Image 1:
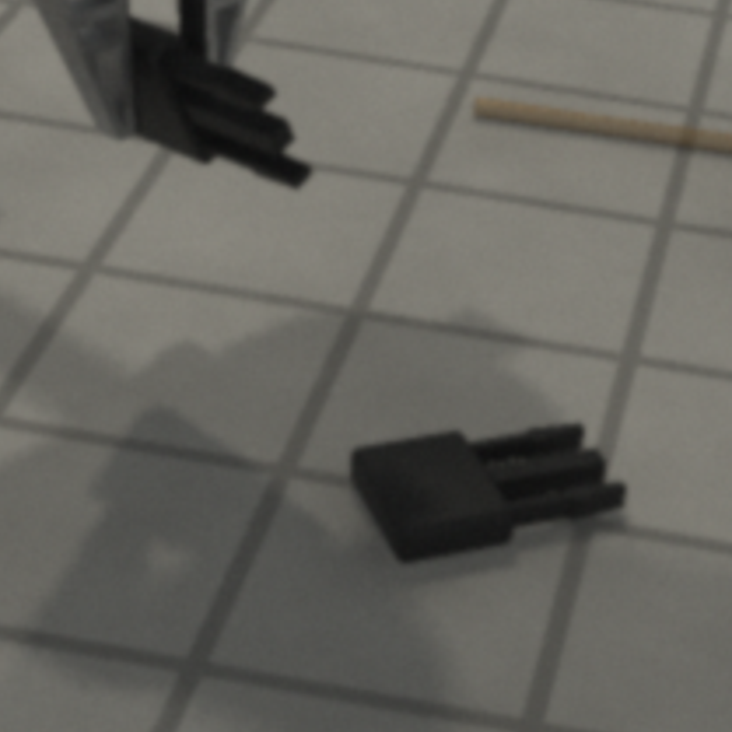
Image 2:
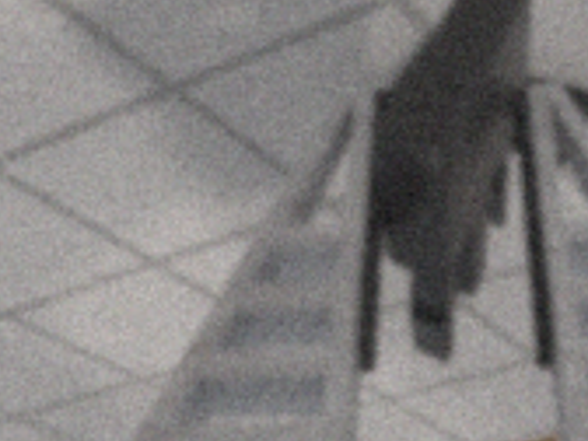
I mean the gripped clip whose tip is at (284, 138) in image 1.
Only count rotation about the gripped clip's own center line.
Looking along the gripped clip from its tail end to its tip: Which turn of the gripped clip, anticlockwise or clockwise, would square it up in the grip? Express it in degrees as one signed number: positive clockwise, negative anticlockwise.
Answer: -24

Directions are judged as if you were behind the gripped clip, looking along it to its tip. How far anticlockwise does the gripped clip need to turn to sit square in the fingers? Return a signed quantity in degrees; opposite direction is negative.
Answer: +24

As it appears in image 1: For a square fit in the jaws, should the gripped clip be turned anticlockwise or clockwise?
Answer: Clockwise

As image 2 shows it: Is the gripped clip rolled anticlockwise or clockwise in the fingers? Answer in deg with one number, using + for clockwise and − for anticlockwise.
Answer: +24
